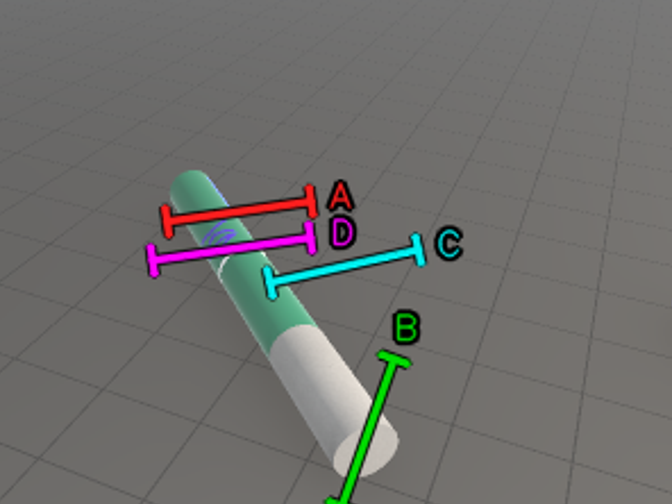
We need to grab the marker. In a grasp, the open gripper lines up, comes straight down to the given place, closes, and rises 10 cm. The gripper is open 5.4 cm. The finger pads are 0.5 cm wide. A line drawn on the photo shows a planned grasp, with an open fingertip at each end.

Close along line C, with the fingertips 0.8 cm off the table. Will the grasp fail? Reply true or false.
true
